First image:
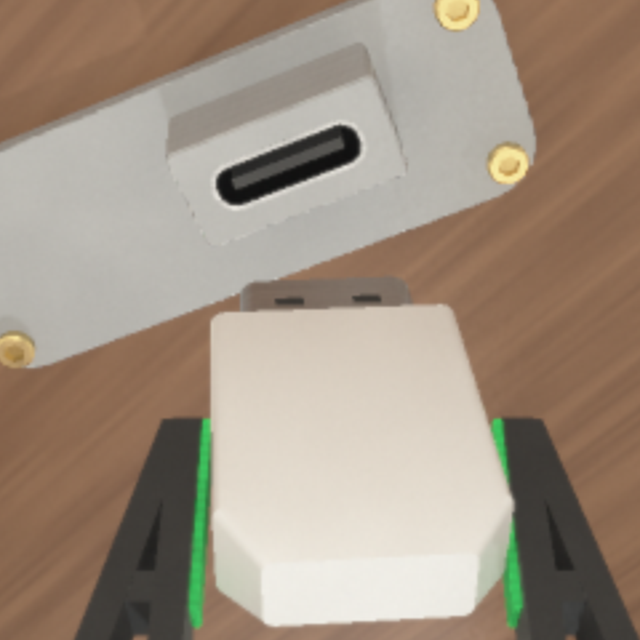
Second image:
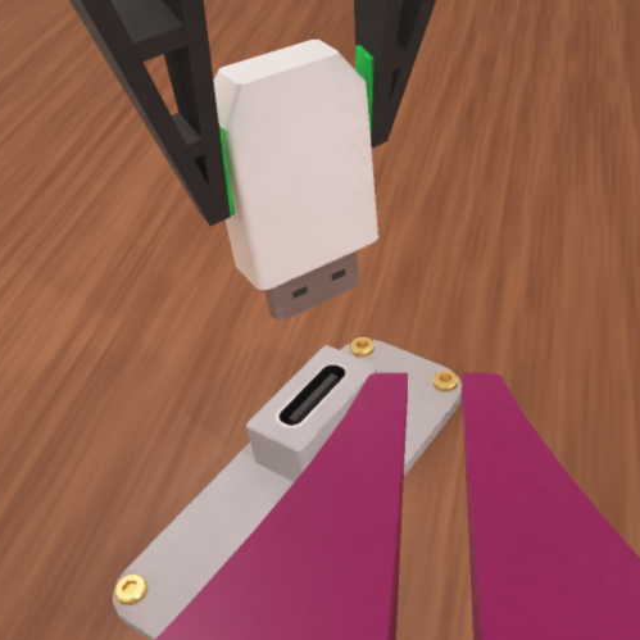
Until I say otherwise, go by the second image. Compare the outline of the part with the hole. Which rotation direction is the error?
Clockwise
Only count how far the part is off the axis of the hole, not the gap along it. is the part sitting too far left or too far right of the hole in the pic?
too far right
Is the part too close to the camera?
Yes.
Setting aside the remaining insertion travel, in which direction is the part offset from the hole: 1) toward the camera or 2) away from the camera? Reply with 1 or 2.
1
